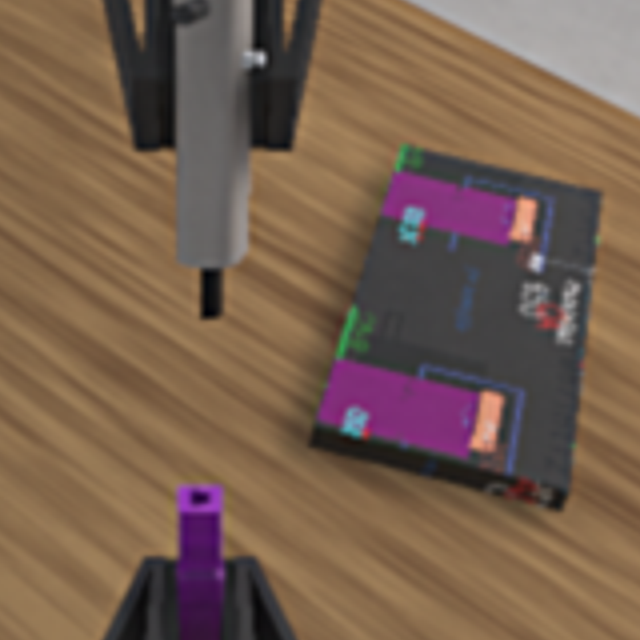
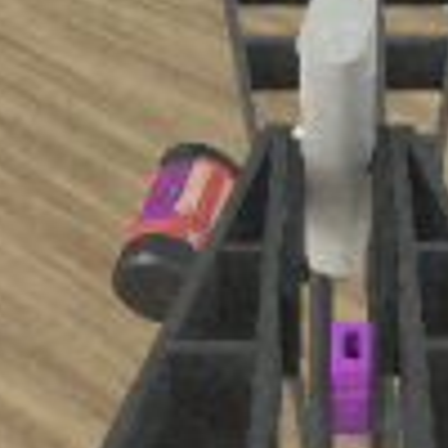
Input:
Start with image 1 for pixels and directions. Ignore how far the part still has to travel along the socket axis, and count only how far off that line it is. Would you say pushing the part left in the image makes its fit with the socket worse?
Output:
No

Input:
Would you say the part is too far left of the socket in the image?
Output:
No

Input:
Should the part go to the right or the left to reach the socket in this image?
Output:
The left
